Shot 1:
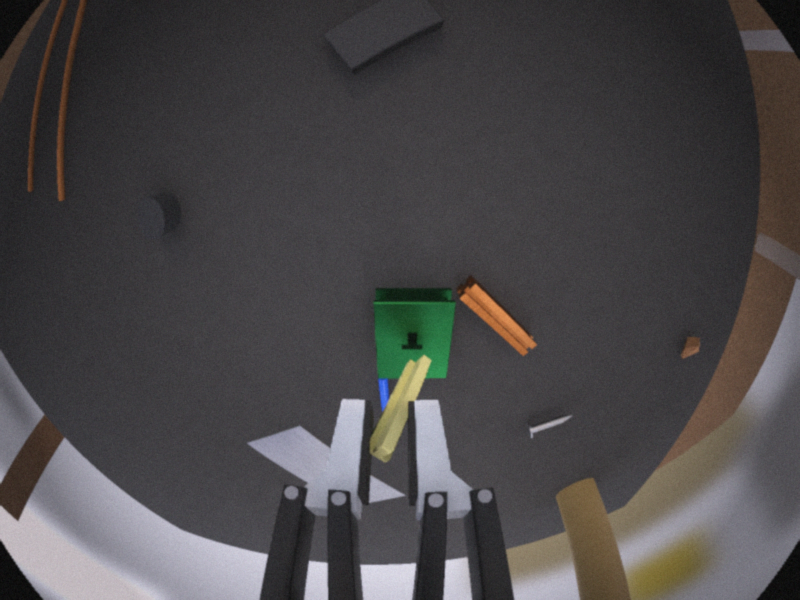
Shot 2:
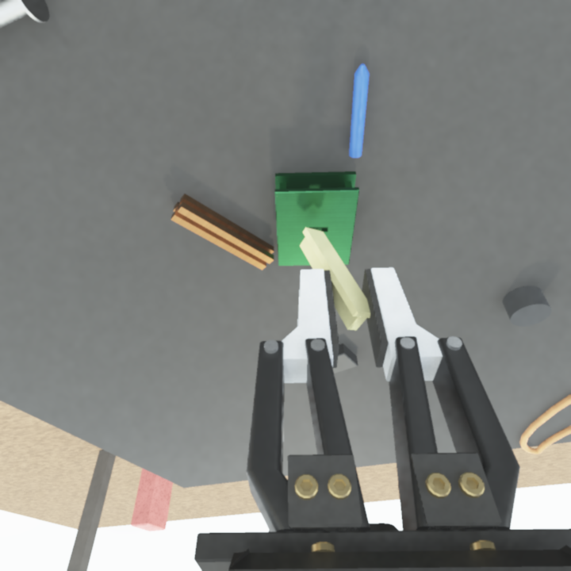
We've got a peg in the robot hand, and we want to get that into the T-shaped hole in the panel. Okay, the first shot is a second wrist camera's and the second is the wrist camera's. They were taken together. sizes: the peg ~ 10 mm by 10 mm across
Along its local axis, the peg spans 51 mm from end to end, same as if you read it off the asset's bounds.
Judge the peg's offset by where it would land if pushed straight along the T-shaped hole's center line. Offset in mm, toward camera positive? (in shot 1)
-6.7 mm

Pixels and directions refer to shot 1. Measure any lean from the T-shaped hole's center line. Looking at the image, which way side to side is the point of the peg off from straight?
Right

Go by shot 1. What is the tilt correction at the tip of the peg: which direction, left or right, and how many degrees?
Left, 20°

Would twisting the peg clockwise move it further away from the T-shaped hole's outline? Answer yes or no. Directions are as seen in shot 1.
Yes

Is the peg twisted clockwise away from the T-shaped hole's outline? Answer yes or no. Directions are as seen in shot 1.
Yes

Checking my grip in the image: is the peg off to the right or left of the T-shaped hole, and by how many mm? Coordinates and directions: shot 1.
Right, 3.9 mm

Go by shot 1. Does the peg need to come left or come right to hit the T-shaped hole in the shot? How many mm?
Left, 3.9 mm
